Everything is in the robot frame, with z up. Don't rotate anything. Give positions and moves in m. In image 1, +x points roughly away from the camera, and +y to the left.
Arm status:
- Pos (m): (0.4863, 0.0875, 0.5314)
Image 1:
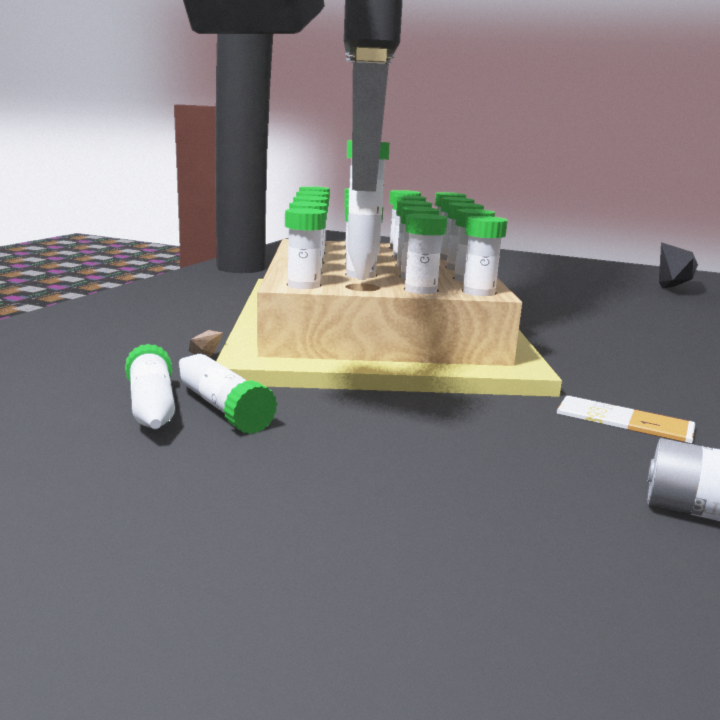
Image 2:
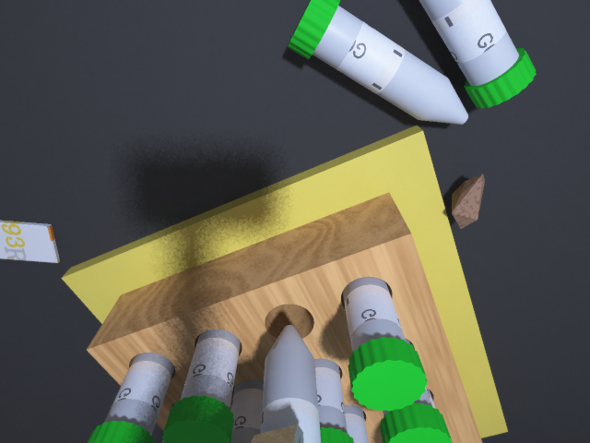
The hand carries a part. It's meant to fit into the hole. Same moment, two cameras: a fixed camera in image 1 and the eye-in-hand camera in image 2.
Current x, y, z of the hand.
(0.4863, 0.0875, 0.5314)
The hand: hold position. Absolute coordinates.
(0.4863, 0.0875, 0.5314)
